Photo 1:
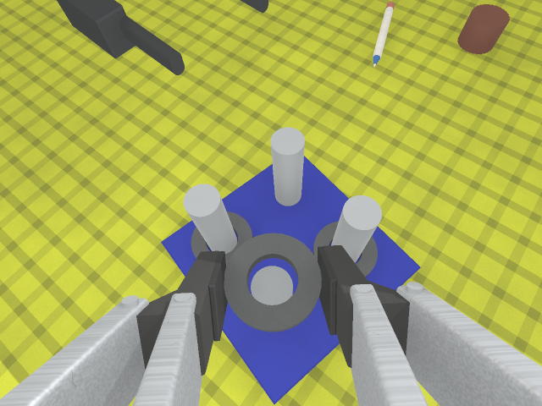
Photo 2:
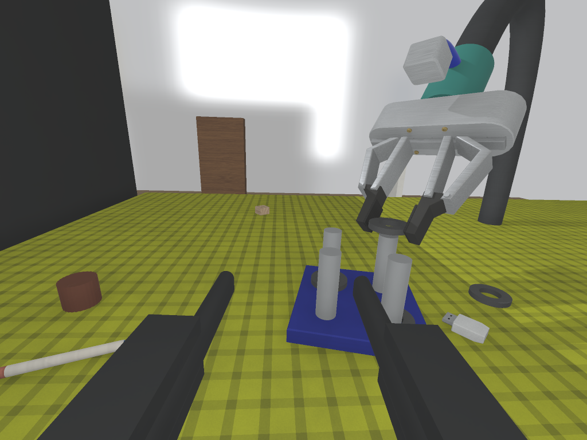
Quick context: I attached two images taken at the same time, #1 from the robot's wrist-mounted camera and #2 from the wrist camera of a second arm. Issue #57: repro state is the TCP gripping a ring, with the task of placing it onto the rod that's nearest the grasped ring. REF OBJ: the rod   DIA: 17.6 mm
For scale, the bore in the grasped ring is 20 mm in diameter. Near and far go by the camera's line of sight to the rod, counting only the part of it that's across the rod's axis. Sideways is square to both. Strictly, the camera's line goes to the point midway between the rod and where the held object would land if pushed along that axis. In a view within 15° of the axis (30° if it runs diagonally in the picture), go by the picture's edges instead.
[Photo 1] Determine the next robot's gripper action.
It's lined up and straight, so push it straight on.
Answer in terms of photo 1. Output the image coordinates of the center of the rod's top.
(271, 286)
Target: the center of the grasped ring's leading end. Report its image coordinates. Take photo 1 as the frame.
(273, 282)
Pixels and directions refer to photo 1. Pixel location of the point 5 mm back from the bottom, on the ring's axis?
(272, 279)
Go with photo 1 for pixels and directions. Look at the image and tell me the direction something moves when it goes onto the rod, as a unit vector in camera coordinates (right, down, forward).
[0.04, 0.45, 0.89]
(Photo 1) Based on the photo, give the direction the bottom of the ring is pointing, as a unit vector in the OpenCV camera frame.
[0.04, 0.45, 0.89]
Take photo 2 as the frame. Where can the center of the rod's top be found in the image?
(388, 235)
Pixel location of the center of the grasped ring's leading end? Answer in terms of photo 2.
(388, 228)
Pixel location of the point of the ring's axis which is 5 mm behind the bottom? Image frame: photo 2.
(389, 223)
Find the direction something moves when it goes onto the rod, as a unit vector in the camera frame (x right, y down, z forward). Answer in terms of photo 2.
[-0.03, 0.96, 0.29]
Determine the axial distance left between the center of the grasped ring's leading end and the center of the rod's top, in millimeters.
6.2 mm
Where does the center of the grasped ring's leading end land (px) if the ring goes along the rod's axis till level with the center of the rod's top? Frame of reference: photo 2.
(387, 234)
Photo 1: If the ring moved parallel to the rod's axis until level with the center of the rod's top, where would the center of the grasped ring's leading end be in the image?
(273, 285)
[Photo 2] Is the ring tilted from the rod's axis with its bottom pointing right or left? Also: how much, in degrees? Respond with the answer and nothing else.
0°
